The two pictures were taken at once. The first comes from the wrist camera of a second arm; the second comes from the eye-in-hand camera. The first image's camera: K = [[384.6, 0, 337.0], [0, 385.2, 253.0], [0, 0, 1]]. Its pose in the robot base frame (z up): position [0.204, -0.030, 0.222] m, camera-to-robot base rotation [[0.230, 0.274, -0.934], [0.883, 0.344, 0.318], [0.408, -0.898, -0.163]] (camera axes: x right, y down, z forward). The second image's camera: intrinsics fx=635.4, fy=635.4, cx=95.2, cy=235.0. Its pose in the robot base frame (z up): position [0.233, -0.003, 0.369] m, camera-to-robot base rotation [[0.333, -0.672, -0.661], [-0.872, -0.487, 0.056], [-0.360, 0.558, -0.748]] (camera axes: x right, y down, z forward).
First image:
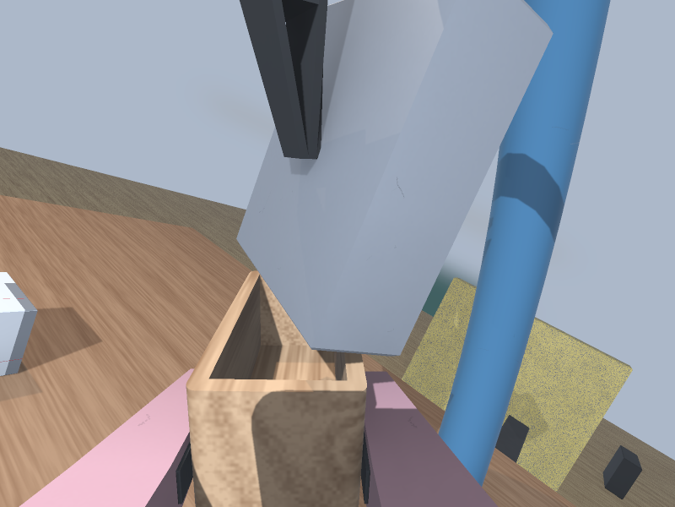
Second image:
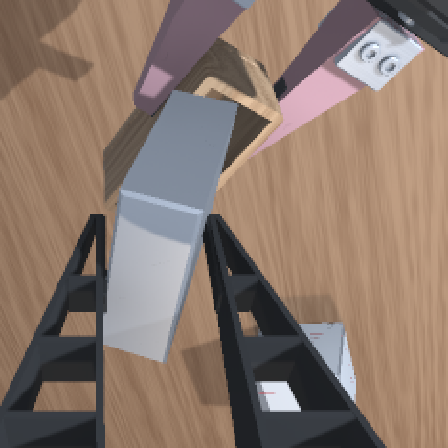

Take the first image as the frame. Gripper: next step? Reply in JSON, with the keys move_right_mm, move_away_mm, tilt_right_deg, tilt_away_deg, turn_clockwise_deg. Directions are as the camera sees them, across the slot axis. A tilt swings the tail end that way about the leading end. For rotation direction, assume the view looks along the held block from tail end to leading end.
{"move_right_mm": -2.5, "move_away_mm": 3.4, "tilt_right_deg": -20, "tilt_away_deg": -1, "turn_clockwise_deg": 26}
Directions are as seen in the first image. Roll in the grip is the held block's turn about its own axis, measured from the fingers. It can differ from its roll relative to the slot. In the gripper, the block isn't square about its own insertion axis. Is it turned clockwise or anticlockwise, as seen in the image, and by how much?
clockwise, 6°
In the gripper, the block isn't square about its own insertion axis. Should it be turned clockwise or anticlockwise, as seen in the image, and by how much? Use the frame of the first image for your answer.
anticlockwise, 6°
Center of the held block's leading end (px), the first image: (302, 290)
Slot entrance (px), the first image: (291, 312)
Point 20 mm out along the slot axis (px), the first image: (291, 229)
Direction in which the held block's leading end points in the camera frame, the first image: [-0.37, 0.90, 0.21]
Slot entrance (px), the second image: (188, 165)
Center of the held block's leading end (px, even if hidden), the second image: (190, 168)
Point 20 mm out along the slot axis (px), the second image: (195, 206)
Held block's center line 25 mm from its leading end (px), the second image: (173, 210)
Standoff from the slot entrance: 6.9 mm
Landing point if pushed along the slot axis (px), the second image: (188, 155)
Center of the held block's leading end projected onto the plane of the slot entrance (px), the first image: (301, 318)
